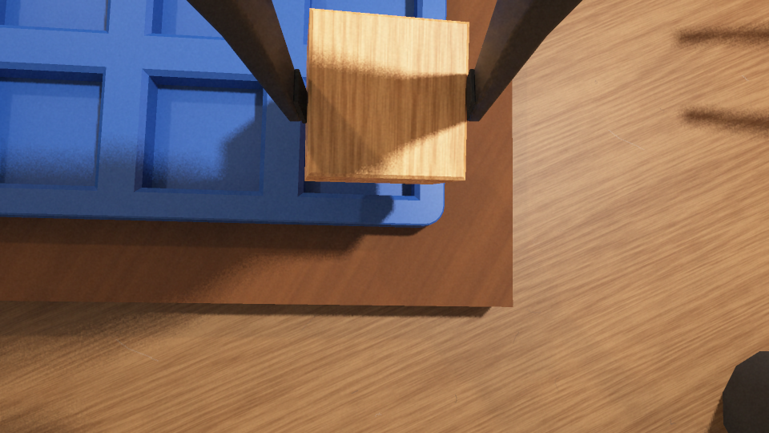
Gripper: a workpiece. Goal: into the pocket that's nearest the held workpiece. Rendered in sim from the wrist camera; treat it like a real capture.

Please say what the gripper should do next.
Tilt the workpiece's top 5 degrees left and 7 degrees toward the top of the picture, pivoting on its leading end. Move the workpiece 2.0 mm left. Then slide it straight in.
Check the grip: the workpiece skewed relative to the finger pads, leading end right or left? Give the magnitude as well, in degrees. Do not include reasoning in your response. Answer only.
10 degrees left
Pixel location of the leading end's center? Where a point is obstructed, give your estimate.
(370, 119)
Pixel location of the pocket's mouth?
(360, 138)
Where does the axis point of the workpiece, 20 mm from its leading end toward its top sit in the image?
(379, 108)
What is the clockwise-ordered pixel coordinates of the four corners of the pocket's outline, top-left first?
(306, 81), (416, 87), (415, 195), (302, 192)
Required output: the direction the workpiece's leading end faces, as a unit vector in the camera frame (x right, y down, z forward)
[-0.18, -0.03, 0.98]
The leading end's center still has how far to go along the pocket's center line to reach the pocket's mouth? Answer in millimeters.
Hard to tell from nearly end-on: about 22 to 43 mm. A side view would settle it.
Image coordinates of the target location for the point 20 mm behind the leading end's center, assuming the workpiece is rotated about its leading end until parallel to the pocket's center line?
(373, 100)
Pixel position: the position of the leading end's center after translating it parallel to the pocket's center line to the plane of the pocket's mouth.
(365, 139)
